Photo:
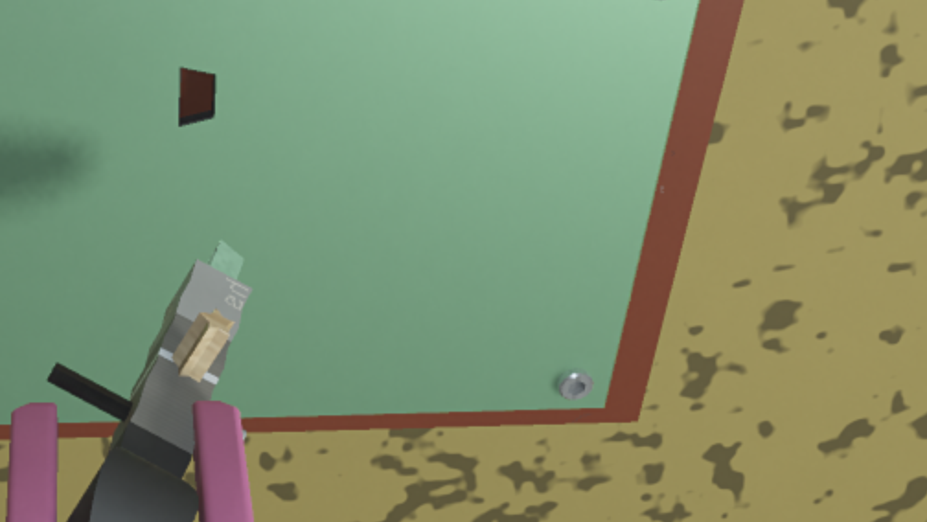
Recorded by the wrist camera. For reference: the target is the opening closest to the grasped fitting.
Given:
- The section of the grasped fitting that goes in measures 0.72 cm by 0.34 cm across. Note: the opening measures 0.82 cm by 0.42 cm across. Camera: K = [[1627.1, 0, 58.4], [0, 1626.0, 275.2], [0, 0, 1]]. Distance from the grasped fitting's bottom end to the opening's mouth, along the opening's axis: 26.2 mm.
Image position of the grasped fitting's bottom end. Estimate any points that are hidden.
(221, 267)
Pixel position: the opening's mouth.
(197, 96)
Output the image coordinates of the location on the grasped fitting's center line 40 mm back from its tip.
(131, 495)
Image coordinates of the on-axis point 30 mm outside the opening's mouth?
(221, 231)
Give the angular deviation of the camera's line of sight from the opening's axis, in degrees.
30°
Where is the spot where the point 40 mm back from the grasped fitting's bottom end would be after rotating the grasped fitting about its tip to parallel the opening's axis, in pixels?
(264, 510)
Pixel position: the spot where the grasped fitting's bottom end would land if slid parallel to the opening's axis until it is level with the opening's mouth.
(200, 148)
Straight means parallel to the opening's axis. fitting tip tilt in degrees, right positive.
18
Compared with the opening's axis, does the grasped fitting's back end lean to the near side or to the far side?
near side
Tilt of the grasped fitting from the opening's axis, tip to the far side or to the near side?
far side
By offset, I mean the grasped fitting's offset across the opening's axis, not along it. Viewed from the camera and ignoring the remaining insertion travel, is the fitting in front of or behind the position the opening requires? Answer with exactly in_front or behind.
behind
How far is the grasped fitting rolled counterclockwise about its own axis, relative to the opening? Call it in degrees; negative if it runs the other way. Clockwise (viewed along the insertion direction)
-24
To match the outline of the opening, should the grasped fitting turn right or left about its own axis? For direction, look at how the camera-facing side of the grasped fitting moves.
left
